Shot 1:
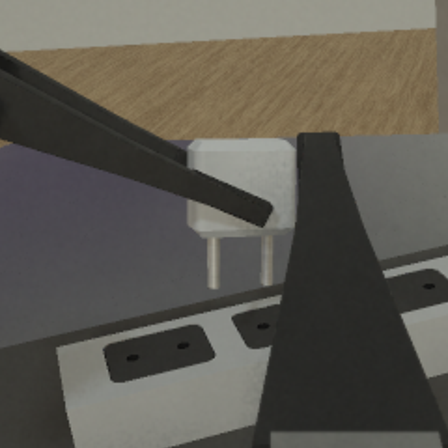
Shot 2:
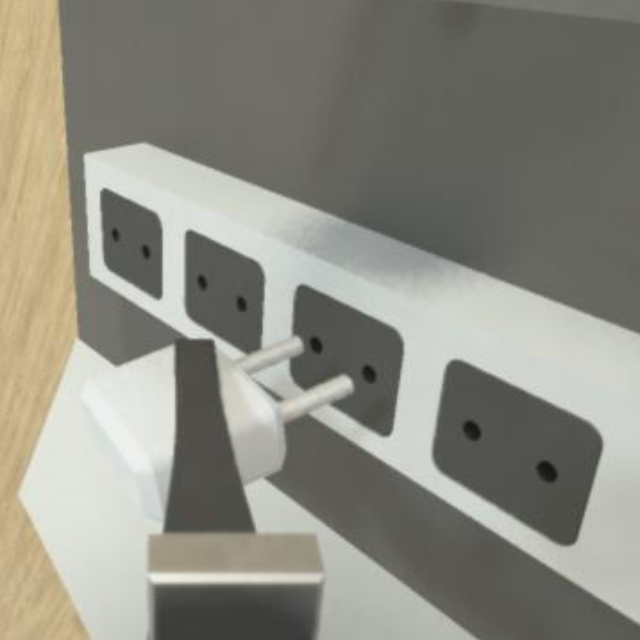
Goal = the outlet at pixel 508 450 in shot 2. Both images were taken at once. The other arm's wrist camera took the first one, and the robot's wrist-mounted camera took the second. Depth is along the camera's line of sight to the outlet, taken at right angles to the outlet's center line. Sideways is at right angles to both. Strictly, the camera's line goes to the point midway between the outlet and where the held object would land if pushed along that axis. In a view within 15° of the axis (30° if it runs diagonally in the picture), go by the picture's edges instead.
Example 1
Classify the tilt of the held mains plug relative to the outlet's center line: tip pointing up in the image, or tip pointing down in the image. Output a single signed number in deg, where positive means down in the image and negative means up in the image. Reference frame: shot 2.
0
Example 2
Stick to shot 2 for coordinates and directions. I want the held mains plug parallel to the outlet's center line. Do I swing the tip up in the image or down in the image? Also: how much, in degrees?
0°
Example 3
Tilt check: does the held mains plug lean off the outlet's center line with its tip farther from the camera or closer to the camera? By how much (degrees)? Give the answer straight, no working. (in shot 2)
14° closer
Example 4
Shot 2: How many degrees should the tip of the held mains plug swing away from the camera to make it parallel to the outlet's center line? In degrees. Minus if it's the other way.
14
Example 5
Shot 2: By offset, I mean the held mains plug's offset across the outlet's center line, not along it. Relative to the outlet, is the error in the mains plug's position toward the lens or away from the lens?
Away from the lens
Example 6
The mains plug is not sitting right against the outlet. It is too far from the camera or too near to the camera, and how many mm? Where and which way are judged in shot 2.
Too far from the camera, by 10.5 mm.
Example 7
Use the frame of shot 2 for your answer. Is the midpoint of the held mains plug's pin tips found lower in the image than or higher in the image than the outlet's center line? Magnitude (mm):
33.1 mm higher
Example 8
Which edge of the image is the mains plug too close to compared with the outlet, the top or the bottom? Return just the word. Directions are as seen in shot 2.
top
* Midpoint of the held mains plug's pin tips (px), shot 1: (240, 286)
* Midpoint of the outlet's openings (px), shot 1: (158, 351)
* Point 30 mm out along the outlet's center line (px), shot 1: (144, 279)
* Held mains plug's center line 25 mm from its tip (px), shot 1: (241, 215)
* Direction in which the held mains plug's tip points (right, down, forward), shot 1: [-0.01, 0.98, 0.21]
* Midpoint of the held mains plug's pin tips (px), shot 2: (323, 362)
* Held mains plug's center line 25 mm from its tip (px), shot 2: (222, 405)
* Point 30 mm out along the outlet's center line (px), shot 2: (412, 500)
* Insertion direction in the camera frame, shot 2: [0.83, -0.28, 0.49]
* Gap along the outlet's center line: 26.7 mm
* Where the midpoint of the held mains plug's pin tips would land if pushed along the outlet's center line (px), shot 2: (407, 330)
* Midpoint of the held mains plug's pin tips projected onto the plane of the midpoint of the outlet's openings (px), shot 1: (249, 352)
